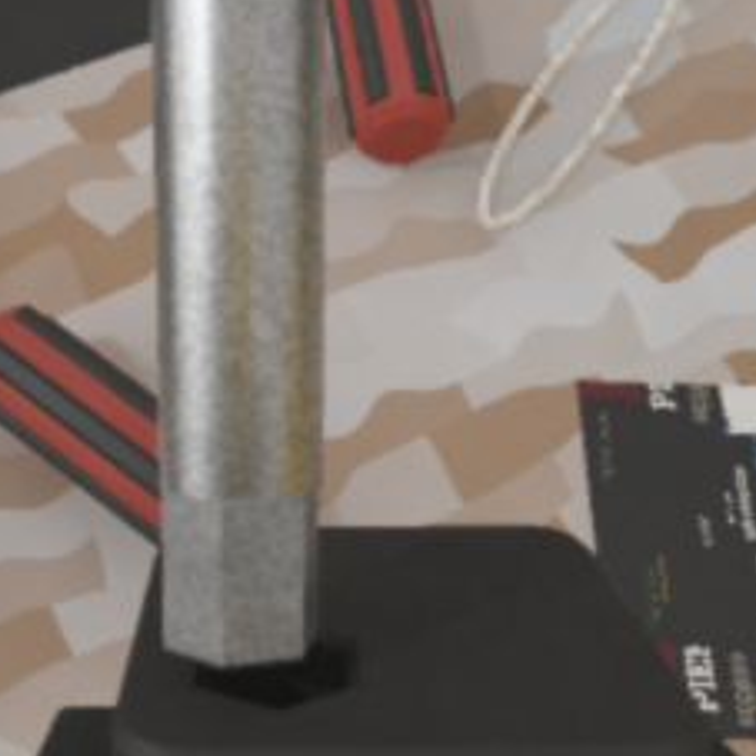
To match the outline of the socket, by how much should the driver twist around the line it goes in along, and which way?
Anticlockwise, 12°.

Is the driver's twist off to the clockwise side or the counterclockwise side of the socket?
clockwise

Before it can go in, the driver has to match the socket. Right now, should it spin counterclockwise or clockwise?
counterclockwise

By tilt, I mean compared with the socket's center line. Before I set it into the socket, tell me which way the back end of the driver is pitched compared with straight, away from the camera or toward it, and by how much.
Away from the camera by 10°

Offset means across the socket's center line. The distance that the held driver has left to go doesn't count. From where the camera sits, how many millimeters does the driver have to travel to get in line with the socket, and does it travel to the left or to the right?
2 mm, to the right

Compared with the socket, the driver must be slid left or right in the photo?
Right
